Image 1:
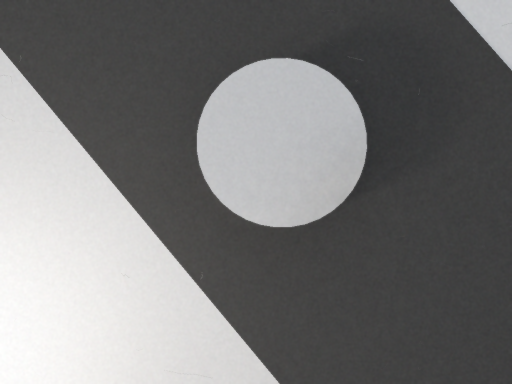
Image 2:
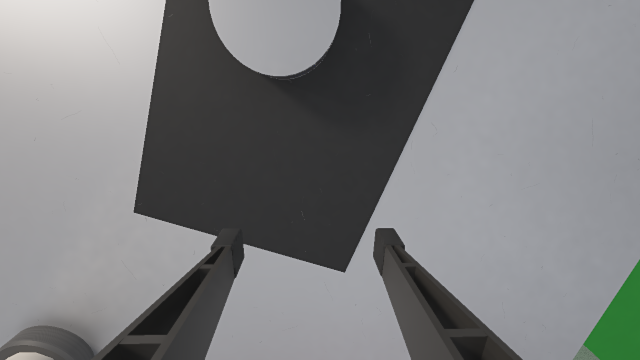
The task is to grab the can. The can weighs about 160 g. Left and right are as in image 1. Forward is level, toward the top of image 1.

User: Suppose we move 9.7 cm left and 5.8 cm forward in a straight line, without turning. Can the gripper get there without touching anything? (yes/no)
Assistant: yes
